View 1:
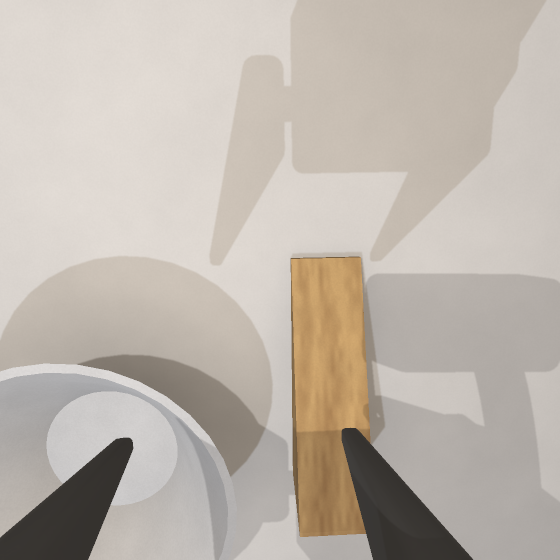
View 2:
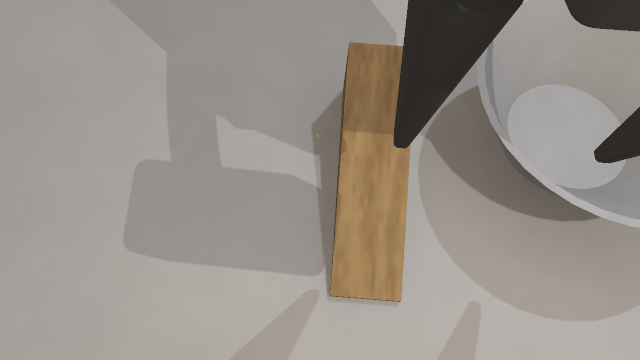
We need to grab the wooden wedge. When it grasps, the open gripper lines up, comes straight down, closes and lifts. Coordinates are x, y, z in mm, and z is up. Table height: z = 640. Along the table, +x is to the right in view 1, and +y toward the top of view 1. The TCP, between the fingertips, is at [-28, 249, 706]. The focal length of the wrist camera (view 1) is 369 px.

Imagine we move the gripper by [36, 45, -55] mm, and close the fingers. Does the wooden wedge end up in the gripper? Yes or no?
No
